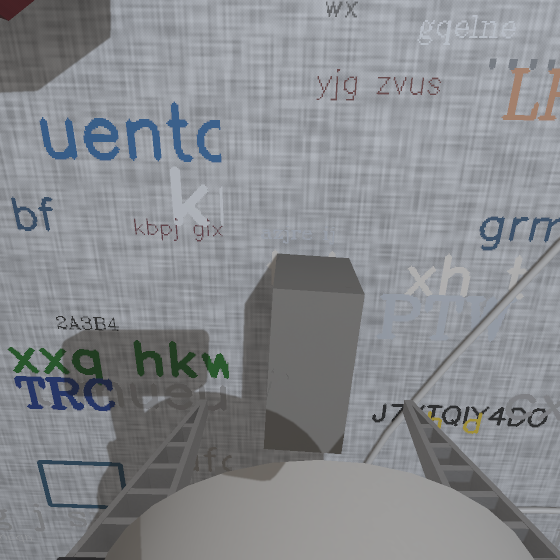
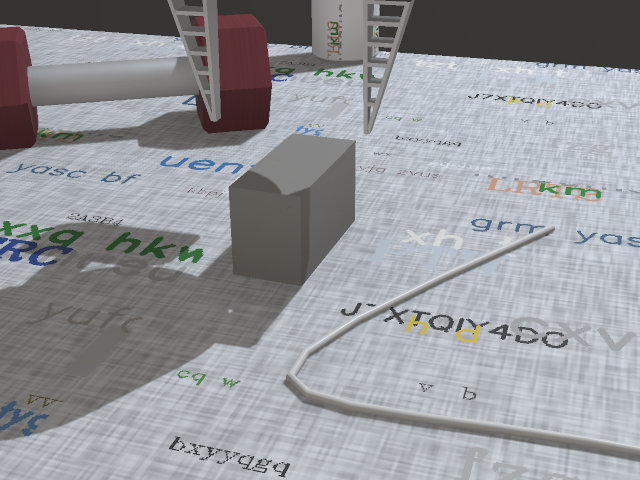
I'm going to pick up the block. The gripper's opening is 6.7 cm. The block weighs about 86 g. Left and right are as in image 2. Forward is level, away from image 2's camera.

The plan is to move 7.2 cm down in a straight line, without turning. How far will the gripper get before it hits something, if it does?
About 5.9 cm
